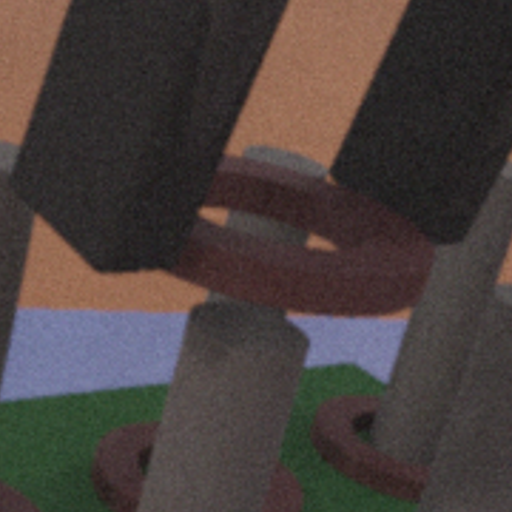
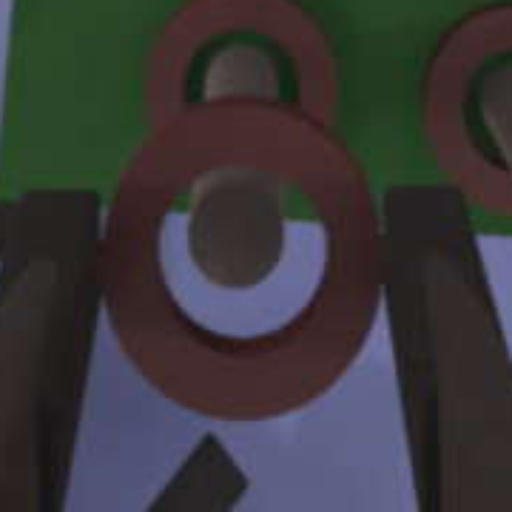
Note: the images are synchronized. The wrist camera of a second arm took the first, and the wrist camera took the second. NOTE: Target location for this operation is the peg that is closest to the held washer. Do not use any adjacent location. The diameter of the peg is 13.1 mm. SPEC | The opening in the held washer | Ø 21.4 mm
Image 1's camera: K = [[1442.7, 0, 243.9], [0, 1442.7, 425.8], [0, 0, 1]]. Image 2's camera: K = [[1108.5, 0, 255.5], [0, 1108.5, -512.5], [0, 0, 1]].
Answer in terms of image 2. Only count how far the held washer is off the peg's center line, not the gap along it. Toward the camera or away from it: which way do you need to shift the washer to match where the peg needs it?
Away

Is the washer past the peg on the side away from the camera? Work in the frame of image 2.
No

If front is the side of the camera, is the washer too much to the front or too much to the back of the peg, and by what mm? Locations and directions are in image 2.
Too much to the front, 2.6 mm.

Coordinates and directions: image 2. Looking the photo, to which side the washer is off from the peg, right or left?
Right

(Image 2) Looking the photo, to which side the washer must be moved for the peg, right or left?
Left

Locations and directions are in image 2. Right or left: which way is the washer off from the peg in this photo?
It's off to the right.
